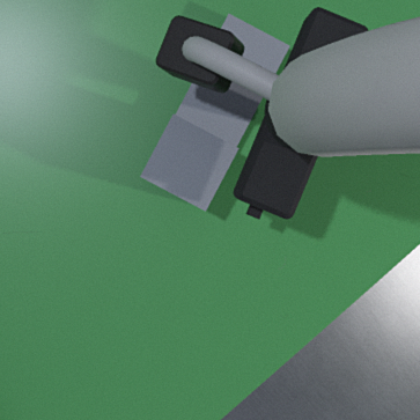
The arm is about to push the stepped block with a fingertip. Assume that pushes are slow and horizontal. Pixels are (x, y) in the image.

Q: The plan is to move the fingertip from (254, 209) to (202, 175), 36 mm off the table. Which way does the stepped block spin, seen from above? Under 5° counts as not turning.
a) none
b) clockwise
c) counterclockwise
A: b
